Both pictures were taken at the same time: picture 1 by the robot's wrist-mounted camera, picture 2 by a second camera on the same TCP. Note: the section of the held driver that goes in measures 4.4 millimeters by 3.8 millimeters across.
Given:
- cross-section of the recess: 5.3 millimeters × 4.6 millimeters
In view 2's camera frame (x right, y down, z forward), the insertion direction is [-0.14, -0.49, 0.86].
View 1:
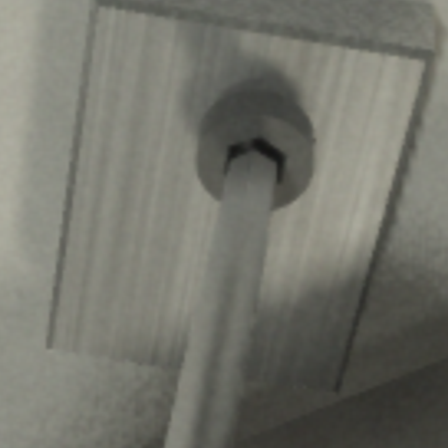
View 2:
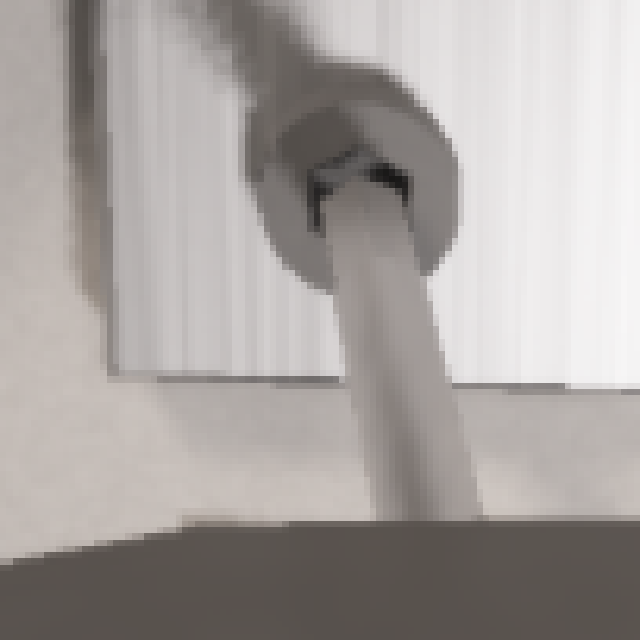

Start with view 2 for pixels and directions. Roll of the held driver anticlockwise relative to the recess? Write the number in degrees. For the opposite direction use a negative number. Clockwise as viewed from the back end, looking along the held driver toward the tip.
+9

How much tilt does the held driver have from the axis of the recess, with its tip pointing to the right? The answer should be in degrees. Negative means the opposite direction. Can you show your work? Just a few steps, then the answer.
Tip at (362, 216)
20 mm back along its center line: (403, 400)
If it were straight, that would be at (361, 358)
The difference has a component of 42.1 px to the right
At about 23.51 px/mm, that's 42.1 / 23.51 = 1.8 mm
Its back end leans asin(1.8 / 20) = 5° that way, so its tip points to the left
Final answer: -5

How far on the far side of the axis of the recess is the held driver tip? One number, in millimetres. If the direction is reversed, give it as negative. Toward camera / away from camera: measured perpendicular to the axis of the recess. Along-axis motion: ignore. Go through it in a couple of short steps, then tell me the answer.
View 2: tip at (362, 216), recess at (360, 203)
View 1: tip at (253, 172), recess at (255, 164)
Let g be the gap along the axis, d the offset away from view 2's camera, and s the offset to the right in view 2
s ≈ 0.1 mm
In view 2 it looks 0.6 mm out along the axis: 0.29 g + 0.96 d = 0.6
In view 1 it looks 0.6 mm out along the axis: 0.59 g - 0.8 d - 0.11 s = 0.6
Solving: g = 1.3 mm, d = 0.2 mm
Final answer: +0.2

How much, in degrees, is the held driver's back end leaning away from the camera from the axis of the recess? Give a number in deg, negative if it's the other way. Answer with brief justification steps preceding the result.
If it were straight, the held driver would be seen about 17° from end-on
It's seen about 23° from end-on
Its back end leans 23 - 17 = 6° further from the camera, so its tip points nearer to the camera
Final answer: +6

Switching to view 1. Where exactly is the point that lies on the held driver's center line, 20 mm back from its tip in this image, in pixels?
(226, 308)

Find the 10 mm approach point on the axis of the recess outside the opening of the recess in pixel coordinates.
(251, 240)

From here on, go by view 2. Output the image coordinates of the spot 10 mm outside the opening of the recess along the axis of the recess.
(359, 268)

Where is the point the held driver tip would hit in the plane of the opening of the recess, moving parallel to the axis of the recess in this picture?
(362, 207)

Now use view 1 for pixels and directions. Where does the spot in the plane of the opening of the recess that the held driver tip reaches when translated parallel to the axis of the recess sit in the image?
(254, 162)

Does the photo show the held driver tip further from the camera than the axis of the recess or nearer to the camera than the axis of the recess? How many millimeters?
0.2 mm nearer
